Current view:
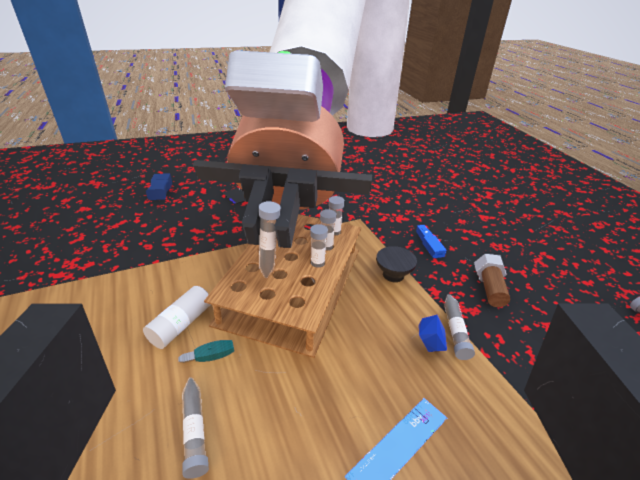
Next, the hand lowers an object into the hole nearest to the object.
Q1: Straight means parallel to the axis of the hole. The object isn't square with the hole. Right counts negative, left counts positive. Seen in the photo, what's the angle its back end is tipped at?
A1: -5°

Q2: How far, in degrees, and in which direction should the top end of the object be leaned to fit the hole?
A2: 5° to the left

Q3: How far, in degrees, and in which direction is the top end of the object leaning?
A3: 5° to the right
